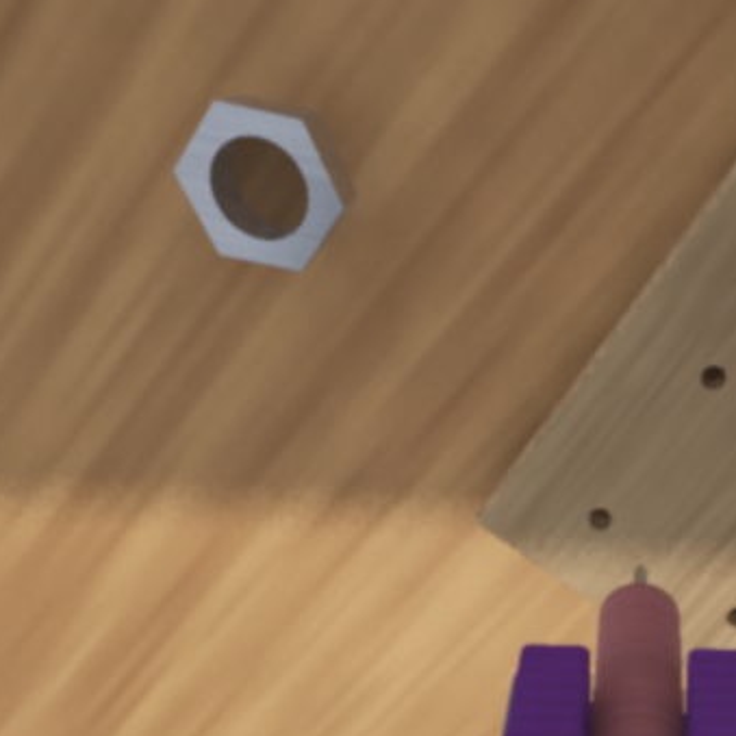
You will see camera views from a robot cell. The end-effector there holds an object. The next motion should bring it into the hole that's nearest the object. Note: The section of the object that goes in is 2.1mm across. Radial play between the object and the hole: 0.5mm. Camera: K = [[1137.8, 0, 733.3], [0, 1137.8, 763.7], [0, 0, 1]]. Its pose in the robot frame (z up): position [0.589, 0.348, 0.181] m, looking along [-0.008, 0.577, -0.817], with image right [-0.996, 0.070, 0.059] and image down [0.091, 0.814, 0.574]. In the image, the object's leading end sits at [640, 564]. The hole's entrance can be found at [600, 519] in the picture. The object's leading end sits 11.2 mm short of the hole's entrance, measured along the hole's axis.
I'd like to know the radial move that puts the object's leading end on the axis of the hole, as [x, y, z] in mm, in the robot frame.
[5.3, -1.8, 0.0]

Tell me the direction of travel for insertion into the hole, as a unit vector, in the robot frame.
[0.00, 0.00, -1.00]
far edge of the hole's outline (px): [600, 530]
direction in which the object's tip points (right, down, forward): [-0.06, -0.59, 0.81]
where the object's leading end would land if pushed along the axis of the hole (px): [641, 529]
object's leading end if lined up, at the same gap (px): [597, 554]
